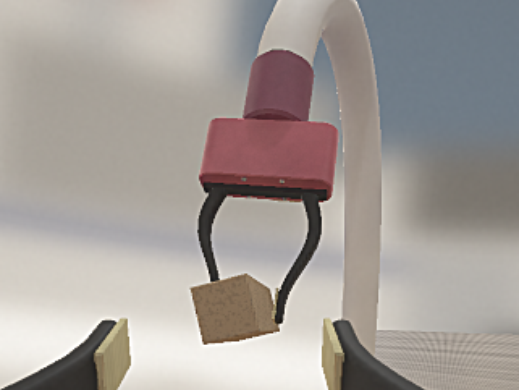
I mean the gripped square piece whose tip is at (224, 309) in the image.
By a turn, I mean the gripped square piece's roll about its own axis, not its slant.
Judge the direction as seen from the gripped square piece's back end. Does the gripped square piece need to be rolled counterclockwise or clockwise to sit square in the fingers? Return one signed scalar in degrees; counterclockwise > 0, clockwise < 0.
19.1

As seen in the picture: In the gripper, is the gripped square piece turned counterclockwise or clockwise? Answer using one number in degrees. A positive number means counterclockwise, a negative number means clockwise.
19.1

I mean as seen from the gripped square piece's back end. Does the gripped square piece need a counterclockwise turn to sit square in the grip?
yes

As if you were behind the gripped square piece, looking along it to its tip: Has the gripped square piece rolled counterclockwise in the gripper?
no
